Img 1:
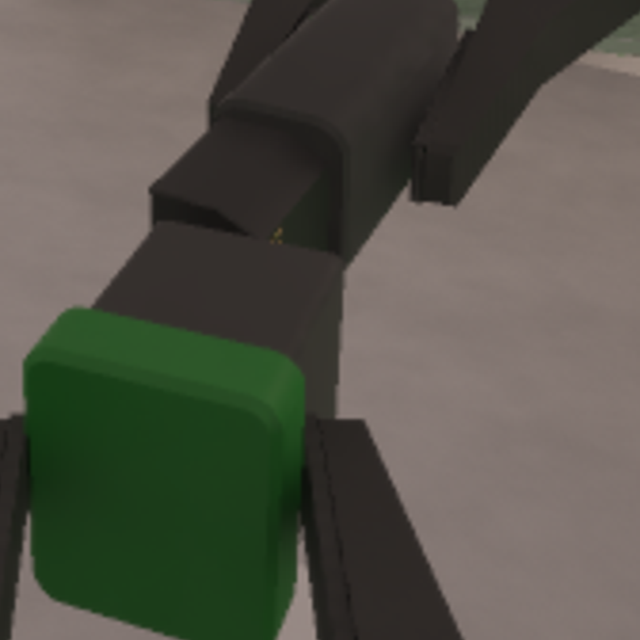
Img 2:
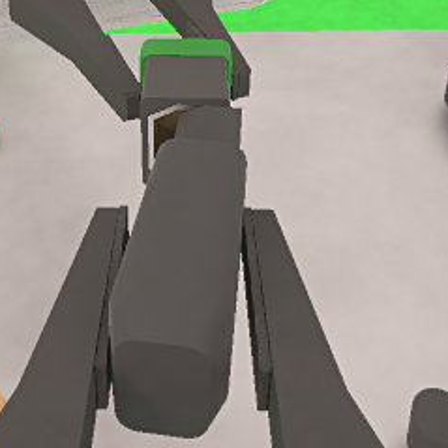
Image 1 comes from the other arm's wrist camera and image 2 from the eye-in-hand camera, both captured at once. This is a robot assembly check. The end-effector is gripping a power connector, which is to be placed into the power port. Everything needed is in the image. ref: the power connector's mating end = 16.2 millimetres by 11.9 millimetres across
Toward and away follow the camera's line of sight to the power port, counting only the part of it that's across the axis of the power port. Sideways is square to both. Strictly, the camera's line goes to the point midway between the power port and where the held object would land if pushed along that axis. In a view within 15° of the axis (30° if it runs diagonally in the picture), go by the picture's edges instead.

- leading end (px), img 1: (205,276)
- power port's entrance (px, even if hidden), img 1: (244,341)
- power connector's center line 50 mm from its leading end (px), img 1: (392,61)
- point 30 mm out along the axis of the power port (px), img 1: (330,193)
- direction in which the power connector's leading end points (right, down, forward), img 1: [-0.49, 0.40, -0.78]
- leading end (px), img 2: (210,140)
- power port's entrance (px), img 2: (184,143)
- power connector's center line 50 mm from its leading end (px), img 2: (170,344)
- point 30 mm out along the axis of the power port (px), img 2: (182,251)
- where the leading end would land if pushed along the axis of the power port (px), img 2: (210,130)
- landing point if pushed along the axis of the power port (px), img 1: (192,297)
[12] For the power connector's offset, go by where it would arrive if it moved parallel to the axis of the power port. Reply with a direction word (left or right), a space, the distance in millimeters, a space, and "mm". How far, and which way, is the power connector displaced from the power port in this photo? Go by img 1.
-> left 6.2 mm
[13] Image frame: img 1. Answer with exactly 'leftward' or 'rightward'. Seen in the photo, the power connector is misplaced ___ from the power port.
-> leftward
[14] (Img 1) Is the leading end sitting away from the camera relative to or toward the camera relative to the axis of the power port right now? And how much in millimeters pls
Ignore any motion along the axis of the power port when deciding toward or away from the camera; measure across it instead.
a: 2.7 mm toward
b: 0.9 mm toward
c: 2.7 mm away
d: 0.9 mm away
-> b
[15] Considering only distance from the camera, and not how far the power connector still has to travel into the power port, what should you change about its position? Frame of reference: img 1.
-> Move it farther from the camera
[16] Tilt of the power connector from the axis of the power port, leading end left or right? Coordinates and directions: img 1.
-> left
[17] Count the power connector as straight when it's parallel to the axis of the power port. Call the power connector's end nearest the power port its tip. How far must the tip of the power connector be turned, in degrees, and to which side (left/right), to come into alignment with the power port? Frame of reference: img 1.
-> 5 degrees, right
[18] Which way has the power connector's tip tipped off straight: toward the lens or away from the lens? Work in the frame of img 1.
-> Away from the lens, by 7°.
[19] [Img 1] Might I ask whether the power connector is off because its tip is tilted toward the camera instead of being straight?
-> No
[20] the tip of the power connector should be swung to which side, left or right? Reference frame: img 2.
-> left
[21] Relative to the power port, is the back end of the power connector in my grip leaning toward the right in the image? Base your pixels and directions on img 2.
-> No
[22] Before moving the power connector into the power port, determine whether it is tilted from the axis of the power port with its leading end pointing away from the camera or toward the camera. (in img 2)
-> away
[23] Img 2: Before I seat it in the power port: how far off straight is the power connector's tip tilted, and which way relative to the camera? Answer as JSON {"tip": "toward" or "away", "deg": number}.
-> {"tip": "away", "deg": 4}
